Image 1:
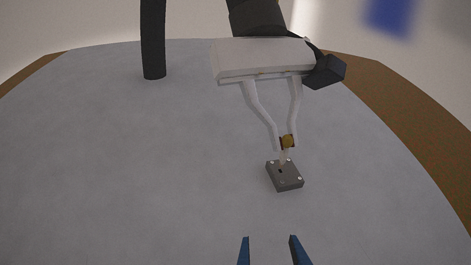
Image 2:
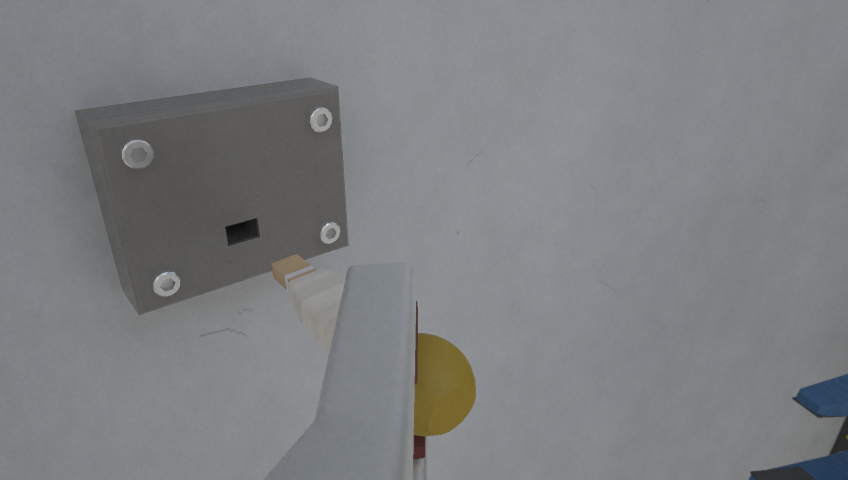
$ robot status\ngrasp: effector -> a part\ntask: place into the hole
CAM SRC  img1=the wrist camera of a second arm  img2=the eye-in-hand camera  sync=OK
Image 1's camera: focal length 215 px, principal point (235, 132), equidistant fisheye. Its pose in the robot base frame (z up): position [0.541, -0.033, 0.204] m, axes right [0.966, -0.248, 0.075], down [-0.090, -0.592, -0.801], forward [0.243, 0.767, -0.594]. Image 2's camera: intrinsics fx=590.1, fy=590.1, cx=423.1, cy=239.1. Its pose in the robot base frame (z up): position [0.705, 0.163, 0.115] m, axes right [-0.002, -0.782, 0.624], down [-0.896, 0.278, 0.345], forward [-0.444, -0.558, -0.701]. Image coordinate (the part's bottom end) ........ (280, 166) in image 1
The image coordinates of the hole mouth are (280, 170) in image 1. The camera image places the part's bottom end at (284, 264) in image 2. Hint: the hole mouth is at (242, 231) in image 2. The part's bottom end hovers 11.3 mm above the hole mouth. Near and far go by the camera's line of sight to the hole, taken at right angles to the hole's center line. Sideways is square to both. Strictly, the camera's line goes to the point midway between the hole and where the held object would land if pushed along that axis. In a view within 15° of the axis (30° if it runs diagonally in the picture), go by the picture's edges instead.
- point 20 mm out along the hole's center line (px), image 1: (283, 159)
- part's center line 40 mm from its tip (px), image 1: (287, 141)
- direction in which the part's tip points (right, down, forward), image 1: [-0.04, 0.79, 0.61]
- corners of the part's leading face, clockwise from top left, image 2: (271, 263), (294, 254), (296, 266), (273, 275)
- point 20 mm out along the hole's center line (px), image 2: (291, 271)
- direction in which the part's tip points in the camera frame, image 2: [-0.63, -0.38, 0.67]
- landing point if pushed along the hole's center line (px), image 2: (257, 243)
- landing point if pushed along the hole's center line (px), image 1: (278, 172)

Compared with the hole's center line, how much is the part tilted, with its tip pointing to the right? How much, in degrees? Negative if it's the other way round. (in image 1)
1.5

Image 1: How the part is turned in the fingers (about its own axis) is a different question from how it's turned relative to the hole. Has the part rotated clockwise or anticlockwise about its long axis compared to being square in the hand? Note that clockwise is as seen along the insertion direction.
clockwise

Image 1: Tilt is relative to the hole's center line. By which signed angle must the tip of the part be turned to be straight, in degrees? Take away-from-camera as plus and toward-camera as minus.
-2.0°

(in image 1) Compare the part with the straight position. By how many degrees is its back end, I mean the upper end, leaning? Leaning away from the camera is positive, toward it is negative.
-2.0°

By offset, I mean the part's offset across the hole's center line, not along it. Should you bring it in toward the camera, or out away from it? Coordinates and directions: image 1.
Out away from it

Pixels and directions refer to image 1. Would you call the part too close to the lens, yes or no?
Yes

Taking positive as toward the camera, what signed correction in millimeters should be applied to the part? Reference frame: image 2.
+4 mm

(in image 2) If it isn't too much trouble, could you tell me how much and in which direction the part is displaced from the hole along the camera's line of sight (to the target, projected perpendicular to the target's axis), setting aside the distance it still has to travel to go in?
4 mm away from the camera
